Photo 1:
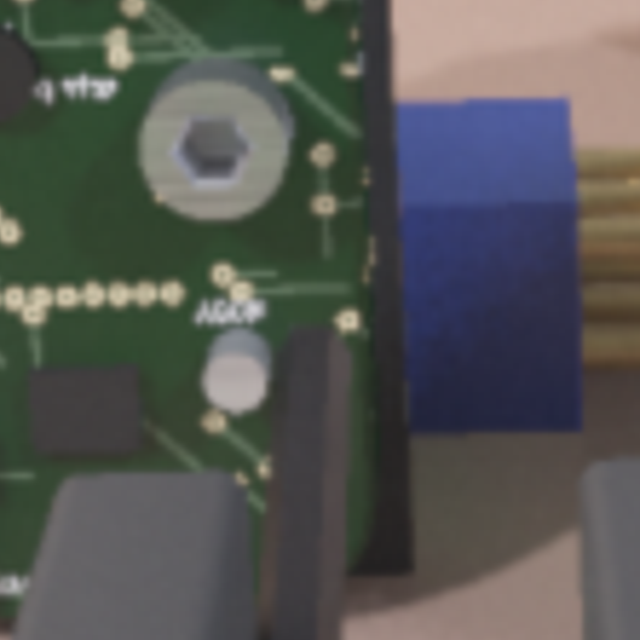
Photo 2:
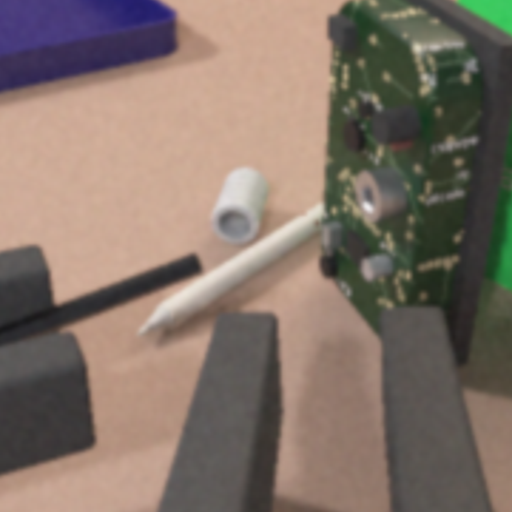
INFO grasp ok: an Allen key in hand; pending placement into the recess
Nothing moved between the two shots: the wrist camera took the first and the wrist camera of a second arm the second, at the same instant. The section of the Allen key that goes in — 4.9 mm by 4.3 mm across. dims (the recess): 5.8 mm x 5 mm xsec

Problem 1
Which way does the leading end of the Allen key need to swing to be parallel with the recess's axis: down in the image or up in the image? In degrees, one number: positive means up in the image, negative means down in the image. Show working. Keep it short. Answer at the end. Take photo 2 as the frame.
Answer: Leading end at (199, 262)
30 mm back along its center line: (55, 318)
If it were straight, that would be at (50, 296)
The difference has a component of 22.6 px down in the image
At about 5.2 px/mm, that's 22.6 / 5.2 = 4.3 mm
Its back end leans asin(4.3 / 30) = 8° that way, so its leading end points up in the image
Final answer: -8
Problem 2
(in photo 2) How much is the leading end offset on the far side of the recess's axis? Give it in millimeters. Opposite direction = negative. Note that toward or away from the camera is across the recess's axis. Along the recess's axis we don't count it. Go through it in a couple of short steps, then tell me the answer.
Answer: Photo 2: leading end at (199, 262), recess at (367, 196)
Photo 1: leading end at (313, 351), recess at (212, 151)
Let g be the gap along the axis, d the offset away from photo 2's camera, and s the offset downward in photo 2
s ≈ 6.1 mm
In photo 2 it looks 36.1 mm out along the axis: 0.9 g + 0.44 d - 0.01 s = 36.1
In photo 1 it looks 11.0 mm out along the axis: 0.31 g + 0.76 d + 0.57 s = 11.0
Solving: g = 44.1 mm, d = -8.1 mm
Final answer: -8.1
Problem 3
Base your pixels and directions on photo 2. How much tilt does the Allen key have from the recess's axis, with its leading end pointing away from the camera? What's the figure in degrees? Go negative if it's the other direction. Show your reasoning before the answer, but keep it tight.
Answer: If it were straight, the Allen key would be seen about 75° from end-on
It's seen about 81° from end-on
Its back end leans 81 - 75 = 6° farther from the camera, so its leading end points closer to the camera
Final answer: -6
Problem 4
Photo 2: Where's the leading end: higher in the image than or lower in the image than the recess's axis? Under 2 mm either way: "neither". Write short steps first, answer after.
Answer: Leading end at (199, 262), recess at (367, 196)
Gap along the axis ≈ 44.2 mm
Pushed straight in, it lands at (389, 219)
Its miss has a component of 26.9 px down in the image
Scale that way ≈ 4.44 px/mm
Offset = 26.9 / 4.44 = 6.1 mm
Final answer: Lower
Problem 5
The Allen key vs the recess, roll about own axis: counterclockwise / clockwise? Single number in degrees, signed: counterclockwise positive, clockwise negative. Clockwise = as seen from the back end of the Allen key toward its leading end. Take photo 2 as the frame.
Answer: 0
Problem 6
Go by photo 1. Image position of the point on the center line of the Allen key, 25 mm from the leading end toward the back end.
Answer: (301, 578)
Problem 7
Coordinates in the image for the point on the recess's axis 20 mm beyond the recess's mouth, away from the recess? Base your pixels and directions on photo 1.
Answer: (191, 232)
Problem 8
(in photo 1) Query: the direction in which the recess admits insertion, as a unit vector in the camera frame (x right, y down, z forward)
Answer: [0.03, -0.32, 0.95]
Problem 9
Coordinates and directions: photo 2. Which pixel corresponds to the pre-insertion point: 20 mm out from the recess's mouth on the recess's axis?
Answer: (288, 214)
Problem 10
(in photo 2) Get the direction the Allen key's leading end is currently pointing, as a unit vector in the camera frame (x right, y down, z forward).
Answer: [0.89, -0.35, 0.28]
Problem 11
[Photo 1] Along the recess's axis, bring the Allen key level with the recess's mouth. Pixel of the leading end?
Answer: (338, 148)
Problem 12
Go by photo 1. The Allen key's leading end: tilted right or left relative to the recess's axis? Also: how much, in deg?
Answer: Left, 3°
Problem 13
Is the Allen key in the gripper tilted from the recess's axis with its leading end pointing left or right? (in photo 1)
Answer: Left
